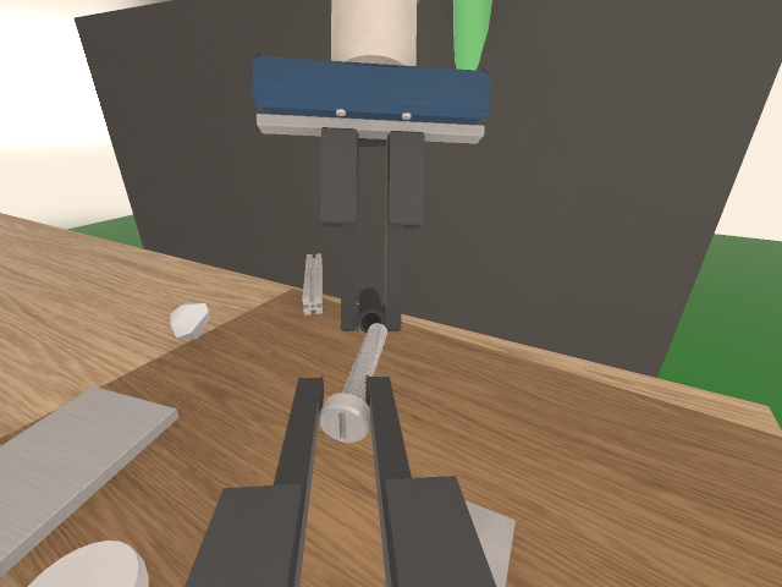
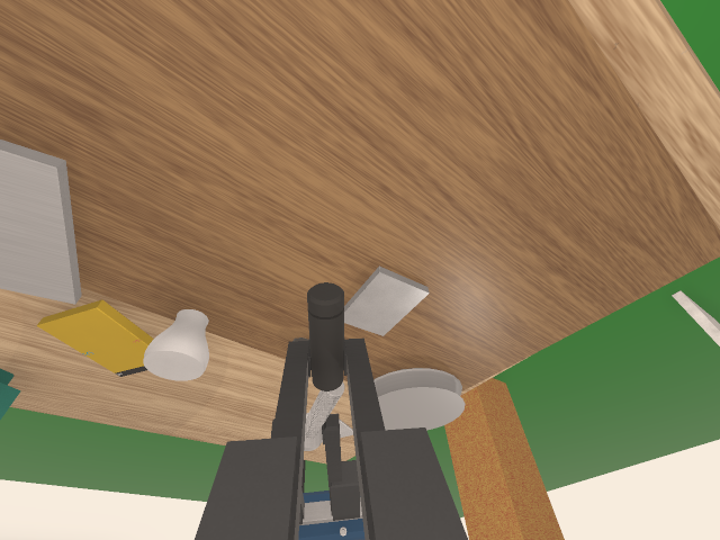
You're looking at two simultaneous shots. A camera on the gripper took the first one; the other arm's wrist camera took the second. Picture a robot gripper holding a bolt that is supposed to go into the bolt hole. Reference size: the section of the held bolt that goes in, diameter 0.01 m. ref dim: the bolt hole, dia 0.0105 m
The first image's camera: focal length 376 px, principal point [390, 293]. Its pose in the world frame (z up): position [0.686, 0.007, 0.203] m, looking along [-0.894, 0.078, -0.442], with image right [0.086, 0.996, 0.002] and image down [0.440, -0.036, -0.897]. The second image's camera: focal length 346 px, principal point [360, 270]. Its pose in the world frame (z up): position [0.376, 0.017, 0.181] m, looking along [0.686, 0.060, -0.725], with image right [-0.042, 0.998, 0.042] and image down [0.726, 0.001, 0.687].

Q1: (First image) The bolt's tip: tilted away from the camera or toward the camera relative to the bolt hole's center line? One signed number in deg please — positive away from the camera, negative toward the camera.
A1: -11.8
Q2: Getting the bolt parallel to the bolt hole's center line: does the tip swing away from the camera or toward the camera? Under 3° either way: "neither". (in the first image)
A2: away
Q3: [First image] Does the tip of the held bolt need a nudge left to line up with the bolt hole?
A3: yes
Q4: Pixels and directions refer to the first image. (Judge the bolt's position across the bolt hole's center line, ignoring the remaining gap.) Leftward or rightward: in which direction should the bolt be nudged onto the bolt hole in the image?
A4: Leftward
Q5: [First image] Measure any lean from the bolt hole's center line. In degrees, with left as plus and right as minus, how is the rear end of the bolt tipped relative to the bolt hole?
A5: +16.4°
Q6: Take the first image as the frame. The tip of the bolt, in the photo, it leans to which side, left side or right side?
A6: right
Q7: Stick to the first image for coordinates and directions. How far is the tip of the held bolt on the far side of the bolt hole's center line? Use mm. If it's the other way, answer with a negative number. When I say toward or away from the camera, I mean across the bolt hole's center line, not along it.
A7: 2
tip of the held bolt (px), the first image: [378, 330]
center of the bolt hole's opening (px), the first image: [371, 322]
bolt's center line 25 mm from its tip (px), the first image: [366, 361]
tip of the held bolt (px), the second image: [334, 385]
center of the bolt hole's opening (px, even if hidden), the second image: [327, 379]
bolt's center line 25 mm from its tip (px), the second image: [322, 408]
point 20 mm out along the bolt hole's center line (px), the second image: [328, 407]
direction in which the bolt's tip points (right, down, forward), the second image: [0.30, -0.67, -0.67]
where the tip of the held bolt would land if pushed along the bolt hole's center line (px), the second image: [334, 374]
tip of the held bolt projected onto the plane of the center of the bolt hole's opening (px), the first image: [377, 326]
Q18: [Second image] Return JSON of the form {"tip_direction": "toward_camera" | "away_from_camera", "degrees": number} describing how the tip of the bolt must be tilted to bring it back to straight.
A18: {"tip_direction": "away_from_camera", "degrees": 13.8}
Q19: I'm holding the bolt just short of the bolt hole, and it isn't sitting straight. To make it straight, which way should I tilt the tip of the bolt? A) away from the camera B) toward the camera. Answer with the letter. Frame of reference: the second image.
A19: A
